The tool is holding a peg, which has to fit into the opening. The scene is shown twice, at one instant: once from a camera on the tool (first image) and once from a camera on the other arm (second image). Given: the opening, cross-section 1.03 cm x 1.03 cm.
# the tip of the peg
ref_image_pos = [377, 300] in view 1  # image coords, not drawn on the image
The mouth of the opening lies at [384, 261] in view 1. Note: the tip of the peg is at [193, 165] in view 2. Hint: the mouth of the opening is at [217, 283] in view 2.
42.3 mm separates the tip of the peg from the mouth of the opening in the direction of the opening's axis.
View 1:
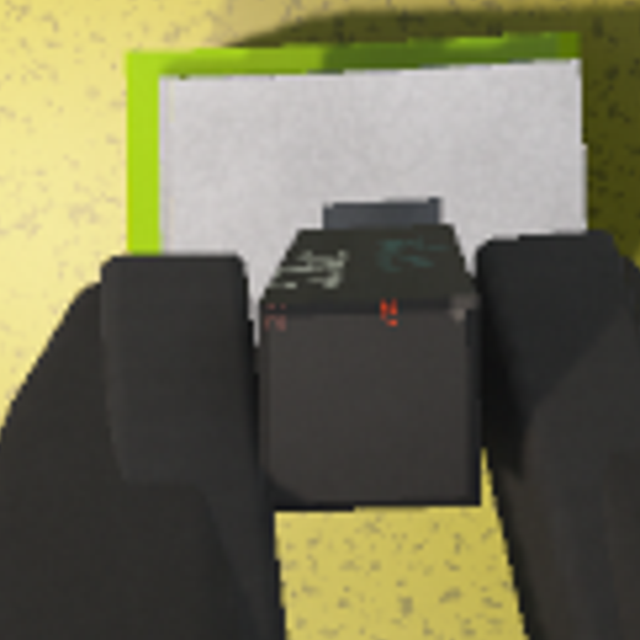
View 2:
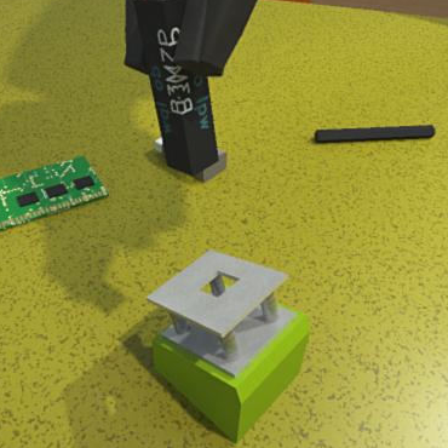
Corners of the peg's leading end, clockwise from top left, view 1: [308, 237], [443, 231], [446, 362], [310, 367]
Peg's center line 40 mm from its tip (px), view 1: [369, 403]
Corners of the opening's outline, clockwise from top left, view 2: [195, 288], [217, 270], [240, 278], [217, 297]
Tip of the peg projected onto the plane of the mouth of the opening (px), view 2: [231, 293]
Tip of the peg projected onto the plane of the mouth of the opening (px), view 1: [290, 244]

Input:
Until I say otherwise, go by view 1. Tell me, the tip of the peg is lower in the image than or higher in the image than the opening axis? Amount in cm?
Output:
Higher, 0.2 cm

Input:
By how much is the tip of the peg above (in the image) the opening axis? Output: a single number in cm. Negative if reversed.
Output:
0.2

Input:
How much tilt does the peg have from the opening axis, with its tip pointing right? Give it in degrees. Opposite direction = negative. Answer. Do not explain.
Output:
10

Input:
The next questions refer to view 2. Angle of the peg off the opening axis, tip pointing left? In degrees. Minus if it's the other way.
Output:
6

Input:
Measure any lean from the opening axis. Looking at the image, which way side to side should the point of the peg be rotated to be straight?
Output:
Right
